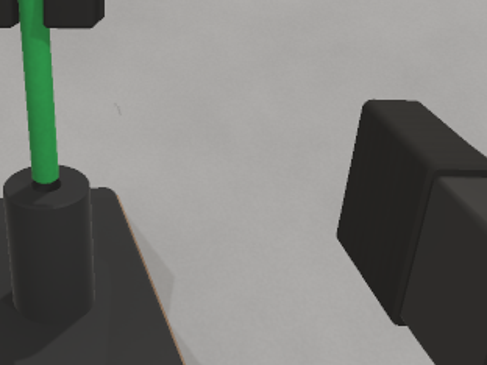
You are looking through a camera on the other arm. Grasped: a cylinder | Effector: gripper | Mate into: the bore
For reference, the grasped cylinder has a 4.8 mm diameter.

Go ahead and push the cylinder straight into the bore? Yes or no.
Yes. It's lined up and straight, so guide it straight in.
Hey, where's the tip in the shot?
(45, 179)
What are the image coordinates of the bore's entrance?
(46, 184)
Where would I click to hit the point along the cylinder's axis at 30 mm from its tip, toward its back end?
(34, 19)
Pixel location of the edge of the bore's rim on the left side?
(30, 185)
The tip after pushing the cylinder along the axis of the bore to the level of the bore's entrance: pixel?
(46, 184)
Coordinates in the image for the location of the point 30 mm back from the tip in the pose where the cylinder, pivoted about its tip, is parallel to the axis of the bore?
(34, 19)
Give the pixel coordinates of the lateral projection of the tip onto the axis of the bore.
(45, 179)
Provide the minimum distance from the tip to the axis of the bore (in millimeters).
0.0 mm
